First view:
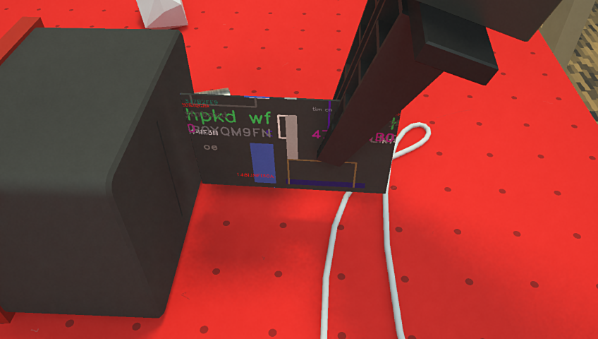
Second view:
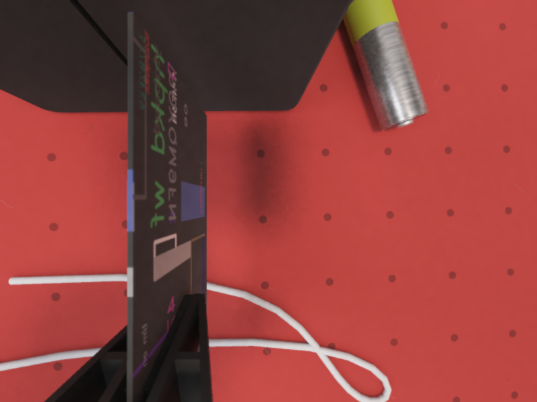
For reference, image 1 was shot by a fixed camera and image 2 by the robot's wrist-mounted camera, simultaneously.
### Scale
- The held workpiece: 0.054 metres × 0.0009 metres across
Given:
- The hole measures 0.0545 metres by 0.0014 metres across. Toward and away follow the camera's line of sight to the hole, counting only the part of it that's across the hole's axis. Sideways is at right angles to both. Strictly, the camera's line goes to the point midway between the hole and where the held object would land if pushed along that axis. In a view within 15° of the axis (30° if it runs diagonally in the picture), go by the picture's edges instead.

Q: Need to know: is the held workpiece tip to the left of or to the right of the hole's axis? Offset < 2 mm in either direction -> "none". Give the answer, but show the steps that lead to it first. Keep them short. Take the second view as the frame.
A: Tip at (181, 82), hole at (128, 64)
Gap along the axis ≈ 6.6 mm
Pushed straight in, it lands at (181, 56)
Its miss has a component of 53.6 px to the right
Scale that way ≈ 4.18 px/mm
Offset = 53.6 / 4.18 = 12.8 mm
=> Right
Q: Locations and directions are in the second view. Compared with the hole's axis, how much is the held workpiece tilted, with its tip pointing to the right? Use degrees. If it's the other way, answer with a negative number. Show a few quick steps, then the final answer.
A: Tip at (181, 82)
50 mm back along its center line: (181, 278)
If it were straight, that would be at (188, 278)
The difference has a component of 6.9 px to the left
At about 4.12 px/mm, that's 6.9 / 4.12 = 1.7 mm
Its rear end leans asin(1.7 / 50) = 2° that way, so its tip points to the right
=> 2
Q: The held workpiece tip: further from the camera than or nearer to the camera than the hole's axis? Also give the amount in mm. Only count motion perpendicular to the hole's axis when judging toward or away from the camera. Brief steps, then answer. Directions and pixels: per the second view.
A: The second view: tip at (181, 82), hole at (128, 64)
The first view: tip at (192, 142), hole at (170, 173)
Let g be the gap along the axis, d the offset away from the second view's camera, and s the offset to the right in the second view
s ≈ 12.8 mm
In the second view it looks 2.2 mm out along the axis: 0.91 g + 0.41 d - 0.03 s = 2.2
In the first view it looks -13.5 mm across the axis (down is positive): 0.88 d - 0.47 s = -13.5
Solving: g = 6.7 mm, d = -8.5 mm
=> 8.5 mm nearer
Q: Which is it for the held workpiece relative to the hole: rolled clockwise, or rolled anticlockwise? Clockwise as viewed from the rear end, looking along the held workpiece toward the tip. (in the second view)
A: Anticlockwise
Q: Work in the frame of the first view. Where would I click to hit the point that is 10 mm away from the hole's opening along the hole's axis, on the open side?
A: (194, 174)
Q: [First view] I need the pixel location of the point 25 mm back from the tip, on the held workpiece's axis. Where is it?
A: (249, 145)
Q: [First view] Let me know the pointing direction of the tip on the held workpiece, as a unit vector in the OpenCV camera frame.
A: [-1.00, -0.05, 0.07]
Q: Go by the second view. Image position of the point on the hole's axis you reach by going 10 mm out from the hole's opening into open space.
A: (129, 102)
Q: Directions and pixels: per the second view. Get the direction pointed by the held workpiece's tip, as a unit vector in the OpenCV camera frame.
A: [0.00, -1.00, 0.00]
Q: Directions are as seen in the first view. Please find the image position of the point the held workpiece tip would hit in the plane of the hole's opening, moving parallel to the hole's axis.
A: (177, 142)
